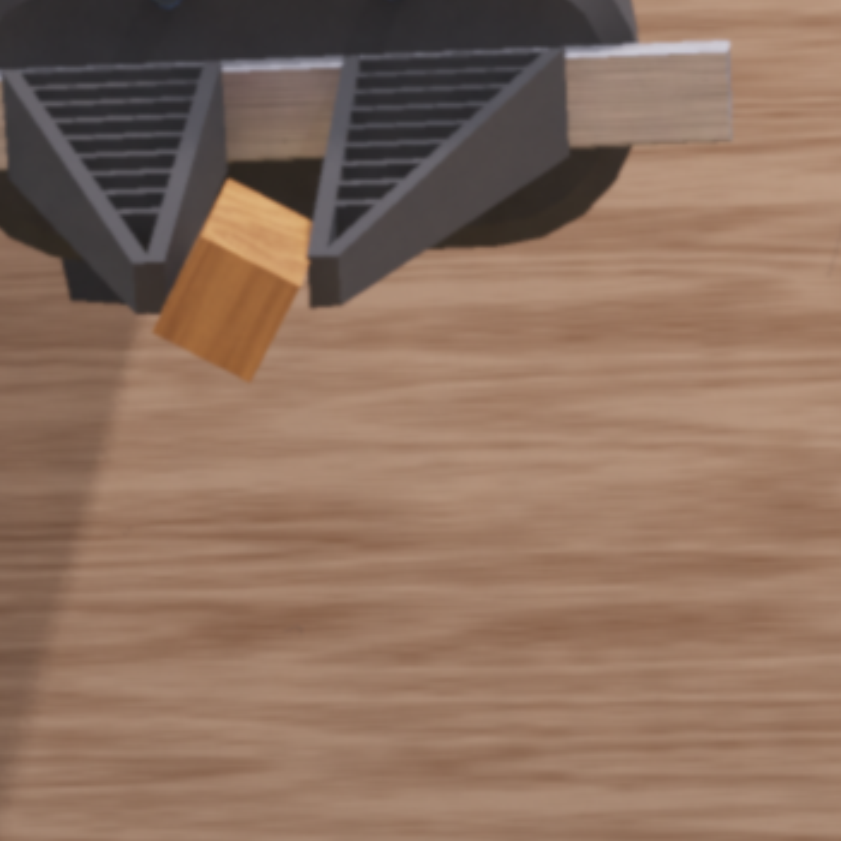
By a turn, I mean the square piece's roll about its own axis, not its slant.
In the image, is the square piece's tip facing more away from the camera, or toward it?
Toward
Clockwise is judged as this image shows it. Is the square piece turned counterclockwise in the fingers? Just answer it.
No
